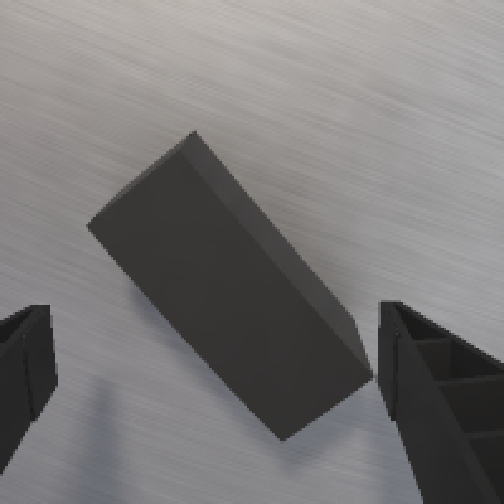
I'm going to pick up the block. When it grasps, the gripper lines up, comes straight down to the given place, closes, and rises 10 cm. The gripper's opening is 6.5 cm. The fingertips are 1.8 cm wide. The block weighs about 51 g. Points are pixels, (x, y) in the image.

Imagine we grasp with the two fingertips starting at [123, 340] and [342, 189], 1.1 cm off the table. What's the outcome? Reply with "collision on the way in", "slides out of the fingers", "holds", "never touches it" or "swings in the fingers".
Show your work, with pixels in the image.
Way in: clear.
The fingers overlap it by 2.5 cm from their tips.
Width at the pads: 2.5 cm
Once gripped, the pads press on it head-on.
Weight: about 51 g
Center of mass: [235, 280], 0.1 cm horizontally from the middle of where it's gripped
The pads can hold that.
Answer: holds
